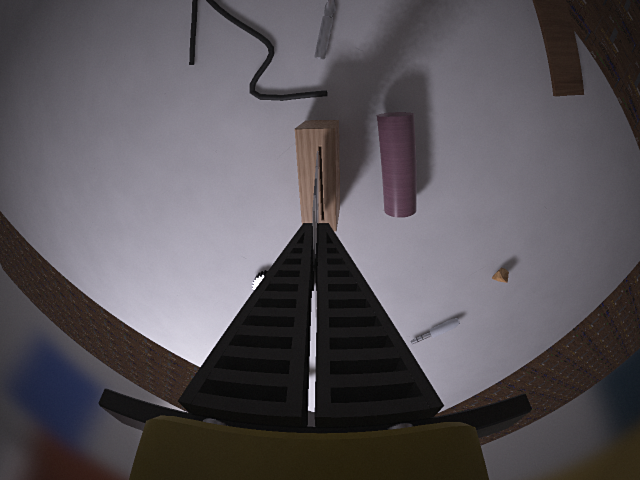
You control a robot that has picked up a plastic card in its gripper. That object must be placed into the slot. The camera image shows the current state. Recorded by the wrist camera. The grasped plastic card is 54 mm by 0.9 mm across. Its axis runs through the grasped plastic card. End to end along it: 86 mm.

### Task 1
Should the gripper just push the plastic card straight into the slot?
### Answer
Not yet. Tilt the plastic card's back end 6 degrees left and 3 degrees away from the camera, pivoting on its leading end. Twist it 2 degrees counterclockwise, as seen from its back end. Shift the plastic card 1.2 mm right and 1.6 mm towards the camera. Then guide it straight in.

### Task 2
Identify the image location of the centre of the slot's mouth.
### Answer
(321, 185)

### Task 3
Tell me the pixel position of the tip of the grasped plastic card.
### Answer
(317, 190)

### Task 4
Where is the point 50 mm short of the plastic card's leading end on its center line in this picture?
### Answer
(316, 227)

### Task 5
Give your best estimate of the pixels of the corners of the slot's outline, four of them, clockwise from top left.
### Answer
(318, 147), (321, 147), (323, 219), (321, 218)

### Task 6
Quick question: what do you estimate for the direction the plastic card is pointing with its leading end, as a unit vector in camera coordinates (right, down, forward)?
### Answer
[0.00, -0.54, 0.84]

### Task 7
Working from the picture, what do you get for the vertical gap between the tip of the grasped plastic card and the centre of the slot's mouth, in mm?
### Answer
6.5 mm

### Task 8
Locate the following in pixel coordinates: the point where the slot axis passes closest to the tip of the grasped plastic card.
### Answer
(320, 188)

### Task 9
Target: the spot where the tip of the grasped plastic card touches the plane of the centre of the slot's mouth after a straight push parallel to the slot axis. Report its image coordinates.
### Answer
(319, 186)

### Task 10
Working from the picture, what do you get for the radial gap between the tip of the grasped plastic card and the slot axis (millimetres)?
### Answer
2.0 mm
